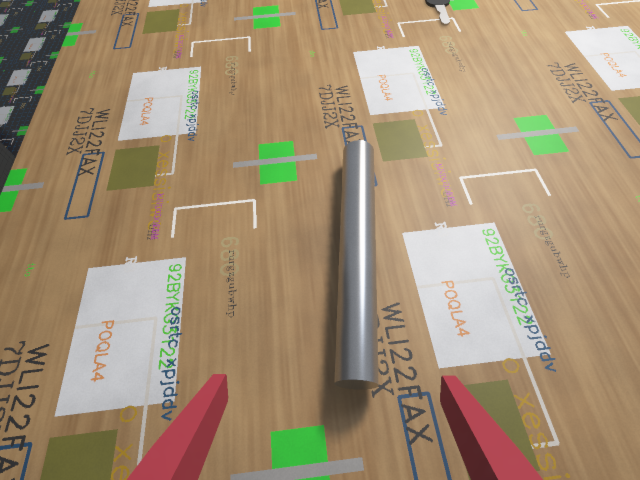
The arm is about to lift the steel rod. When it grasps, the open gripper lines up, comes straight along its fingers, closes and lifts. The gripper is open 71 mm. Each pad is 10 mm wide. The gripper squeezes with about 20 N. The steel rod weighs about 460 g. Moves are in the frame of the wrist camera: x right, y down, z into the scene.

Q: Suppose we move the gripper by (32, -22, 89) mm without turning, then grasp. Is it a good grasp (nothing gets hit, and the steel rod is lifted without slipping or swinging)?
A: Yes.

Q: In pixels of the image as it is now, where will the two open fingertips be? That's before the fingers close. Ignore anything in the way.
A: (320, 288) and (447, 288)

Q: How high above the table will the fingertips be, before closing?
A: 11 mm

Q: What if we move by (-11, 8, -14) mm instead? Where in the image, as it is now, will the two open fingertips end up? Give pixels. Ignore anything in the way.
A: (180, 430) and (417, 432)

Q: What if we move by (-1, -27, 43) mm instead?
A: (248, 289) and (408, 289)

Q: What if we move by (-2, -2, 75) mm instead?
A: (258, 328) and (393, 329)

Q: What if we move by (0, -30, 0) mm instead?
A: (227, 298) and (440, 298)

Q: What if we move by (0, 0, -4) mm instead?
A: (224, 390) and (444, 392)
